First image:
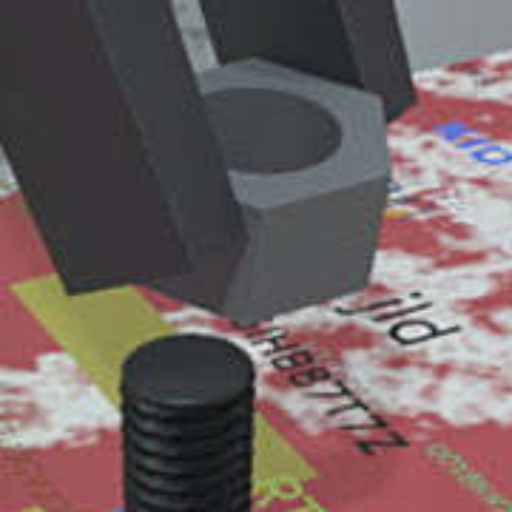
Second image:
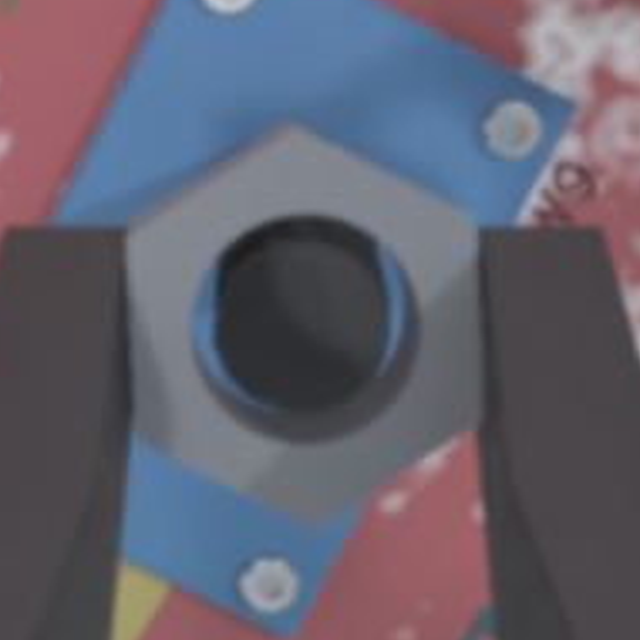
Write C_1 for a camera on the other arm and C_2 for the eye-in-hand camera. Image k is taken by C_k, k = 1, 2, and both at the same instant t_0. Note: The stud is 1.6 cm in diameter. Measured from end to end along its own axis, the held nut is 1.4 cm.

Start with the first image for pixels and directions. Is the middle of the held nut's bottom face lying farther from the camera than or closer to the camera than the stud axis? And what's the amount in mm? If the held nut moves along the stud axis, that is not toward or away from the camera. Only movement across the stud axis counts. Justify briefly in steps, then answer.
The first image: leading end at [241, 246], stud at [187, 365]
The second image: leading end at [296, 306], stud at [302, 329]
Let g be the gap along the axis, d the offset away from the first image's camera, and s the offset to the right in the first image
s ≈ 5.8 mm
In the first image it looks 12.4 mm out along the axis: 0.86 g + 0.51 d - 0.01 s = 12.4
In the second image it looks -0.4 mm across the axis (right is positive): -0.89 d - 0.47 s = -0.4
Solving: g = 16.0 mm, d = -2.6 mm
Answer: 2.6 mm closer
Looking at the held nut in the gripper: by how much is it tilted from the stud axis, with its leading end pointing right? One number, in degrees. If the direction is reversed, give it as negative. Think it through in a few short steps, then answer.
Leading end at [241, 246]
10 mm back along its center line: [253, 161]
If it were straight, that would be at [243, 156]
The difference has a component of 9.9 px right
At about 9.91 px/mm, that's 9.9 / 9.91 = 1.0 mm
Its rear end leans asin(1.0 / 10) = 6° that way, so its leading end points left
Answer: -6
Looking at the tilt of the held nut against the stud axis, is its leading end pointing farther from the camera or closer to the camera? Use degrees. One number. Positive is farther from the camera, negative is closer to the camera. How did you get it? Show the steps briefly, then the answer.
Leading end at [241, 246]
10 mm back along its center line: [253, 161]
If it were straight, that would be at [243, 156]
The difference has a component of 4.3 px closer to the camera
At about 4.21 px/mm, that's 4.3 / 4.21 = 1.0 mm
Its rear end leans asin(1.0 / 10) = 6° that way, so its leading end points farther from the camera
Answer: 6
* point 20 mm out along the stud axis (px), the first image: [186, 202]
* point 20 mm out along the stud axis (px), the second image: [307, 398]
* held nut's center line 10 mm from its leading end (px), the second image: [303, 322]
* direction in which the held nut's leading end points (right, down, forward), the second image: [-0.05, 0.01, 1.00]
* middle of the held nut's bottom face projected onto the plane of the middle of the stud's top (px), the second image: [293, 257]
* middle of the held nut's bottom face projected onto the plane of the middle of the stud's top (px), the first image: [238, 376]
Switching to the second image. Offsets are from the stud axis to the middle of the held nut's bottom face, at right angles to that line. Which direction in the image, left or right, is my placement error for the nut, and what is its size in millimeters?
Left, 0.8 mm
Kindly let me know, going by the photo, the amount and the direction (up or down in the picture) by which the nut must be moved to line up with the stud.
Down, 6.3 mm
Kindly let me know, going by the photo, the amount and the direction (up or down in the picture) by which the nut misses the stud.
Up, 6.3 mm
